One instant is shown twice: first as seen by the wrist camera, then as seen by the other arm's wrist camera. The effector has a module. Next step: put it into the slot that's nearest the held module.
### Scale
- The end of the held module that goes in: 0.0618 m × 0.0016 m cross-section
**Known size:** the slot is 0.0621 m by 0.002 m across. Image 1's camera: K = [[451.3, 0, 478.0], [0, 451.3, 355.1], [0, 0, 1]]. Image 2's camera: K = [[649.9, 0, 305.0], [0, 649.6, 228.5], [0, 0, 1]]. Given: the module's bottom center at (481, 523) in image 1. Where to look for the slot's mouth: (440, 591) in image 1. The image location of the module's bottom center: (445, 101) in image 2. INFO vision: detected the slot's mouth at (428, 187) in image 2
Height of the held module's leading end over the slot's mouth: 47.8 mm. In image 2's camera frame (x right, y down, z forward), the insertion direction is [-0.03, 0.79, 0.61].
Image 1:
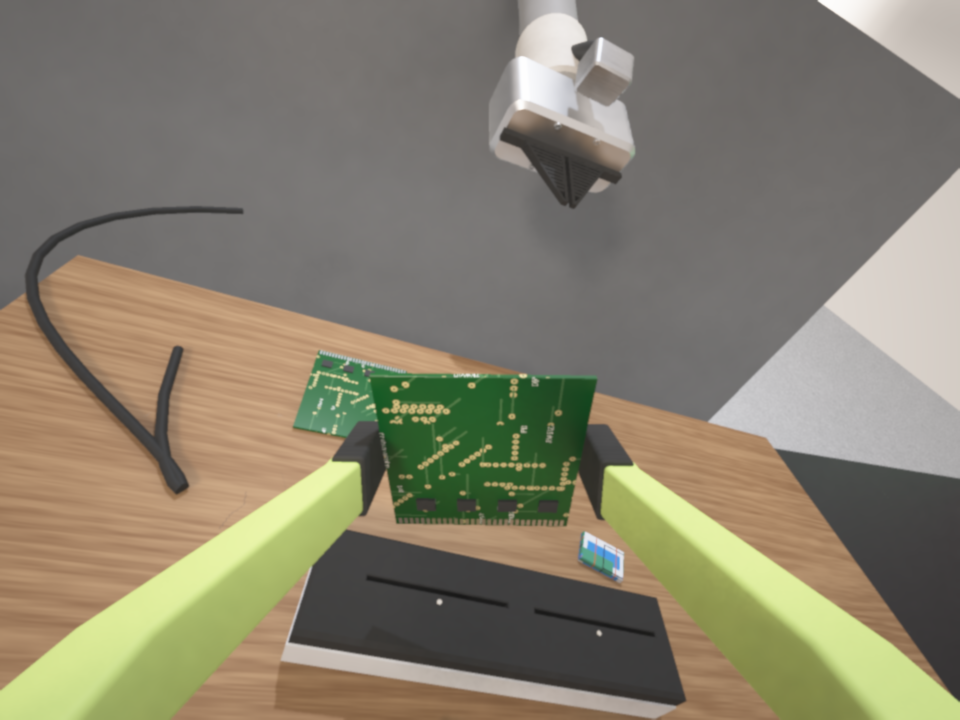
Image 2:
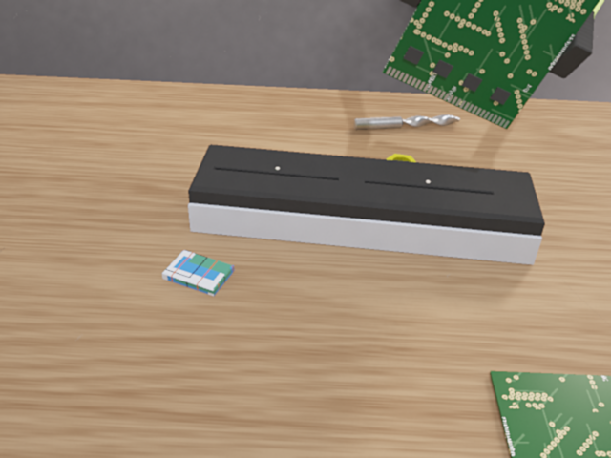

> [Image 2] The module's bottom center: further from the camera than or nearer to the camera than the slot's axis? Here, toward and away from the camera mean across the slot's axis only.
Nearer
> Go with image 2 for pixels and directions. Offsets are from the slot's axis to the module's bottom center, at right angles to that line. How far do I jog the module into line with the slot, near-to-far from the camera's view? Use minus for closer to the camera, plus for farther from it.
+3.5 mm
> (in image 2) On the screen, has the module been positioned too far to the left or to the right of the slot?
It has been positioned too far to the right.
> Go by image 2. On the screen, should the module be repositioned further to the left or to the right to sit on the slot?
It should be repositioned further to the left.
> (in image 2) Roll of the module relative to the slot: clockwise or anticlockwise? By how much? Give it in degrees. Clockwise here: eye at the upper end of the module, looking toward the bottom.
0°
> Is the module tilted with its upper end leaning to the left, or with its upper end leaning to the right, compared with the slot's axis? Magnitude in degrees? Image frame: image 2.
21° right
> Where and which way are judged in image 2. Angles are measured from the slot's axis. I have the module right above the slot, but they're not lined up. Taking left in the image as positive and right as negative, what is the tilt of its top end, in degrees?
-21°
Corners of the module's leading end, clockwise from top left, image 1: (399, 520), (563, 522), (563, 526), (399, 524)
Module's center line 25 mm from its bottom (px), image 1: (481, 480)
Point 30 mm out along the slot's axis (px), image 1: (464, 556)
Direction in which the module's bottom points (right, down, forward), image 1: [0.00, 0.80, 0.60]
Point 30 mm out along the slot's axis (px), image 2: (437, 132)
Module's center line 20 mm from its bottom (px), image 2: (470, 62)
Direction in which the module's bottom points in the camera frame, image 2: [-0.39, 0.70, 0.60]
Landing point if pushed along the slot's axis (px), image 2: (429, 191)
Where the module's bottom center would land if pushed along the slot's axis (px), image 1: (440, 582)
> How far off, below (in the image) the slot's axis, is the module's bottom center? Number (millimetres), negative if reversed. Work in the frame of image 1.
-3.5
